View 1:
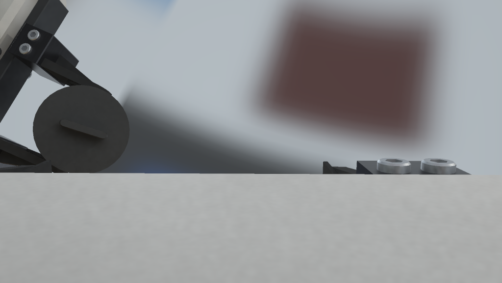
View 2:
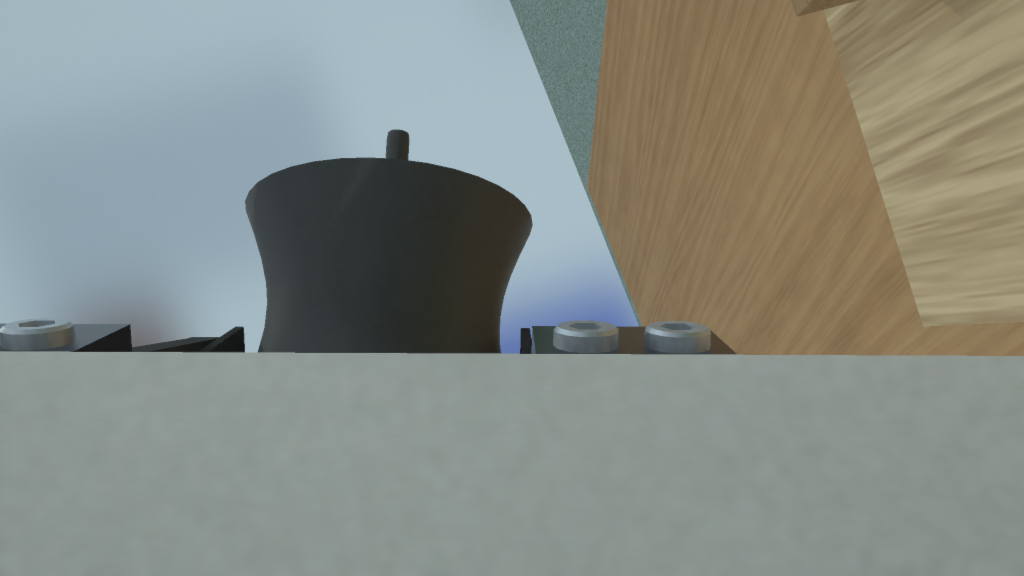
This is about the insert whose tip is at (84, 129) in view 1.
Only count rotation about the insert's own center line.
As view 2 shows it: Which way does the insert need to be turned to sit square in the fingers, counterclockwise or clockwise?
Counterclockwise
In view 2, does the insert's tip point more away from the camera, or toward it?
Away
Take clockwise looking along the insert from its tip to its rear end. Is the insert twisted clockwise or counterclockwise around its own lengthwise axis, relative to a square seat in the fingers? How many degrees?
9.4° counterclockwise
